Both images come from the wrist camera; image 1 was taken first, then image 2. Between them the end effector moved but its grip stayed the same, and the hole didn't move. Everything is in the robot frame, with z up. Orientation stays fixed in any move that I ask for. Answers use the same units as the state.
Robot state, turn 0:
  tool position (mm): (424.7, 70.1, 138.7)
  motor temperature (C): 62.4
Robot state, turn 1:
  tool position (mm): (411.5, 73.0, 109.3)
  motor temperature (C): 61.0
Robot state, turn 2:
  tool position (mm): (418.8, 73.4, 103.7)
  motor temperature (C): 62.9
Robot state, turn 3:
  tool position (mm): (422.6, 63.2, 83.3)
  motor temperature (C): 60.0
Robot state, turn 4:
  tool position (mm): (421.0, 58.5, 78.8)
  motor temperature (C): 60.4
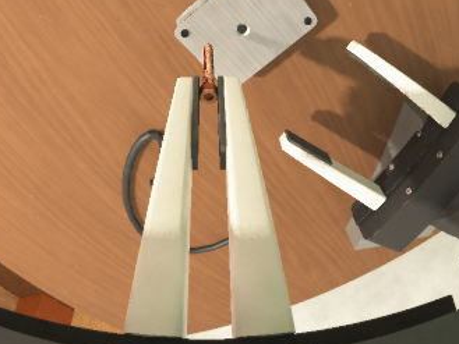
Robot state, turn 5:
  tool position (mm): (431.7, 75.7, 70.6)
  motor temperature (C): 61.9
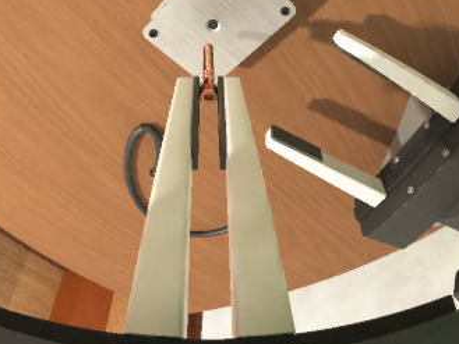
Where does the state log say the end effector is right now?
(431.7, 75.7, 70.6)
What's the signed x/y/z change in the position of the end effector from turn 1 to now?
(20.2, 2.7, -38.7)
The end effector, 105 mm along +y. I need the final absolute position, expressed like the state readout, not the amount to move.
(431.7, 180.7, 70.6)
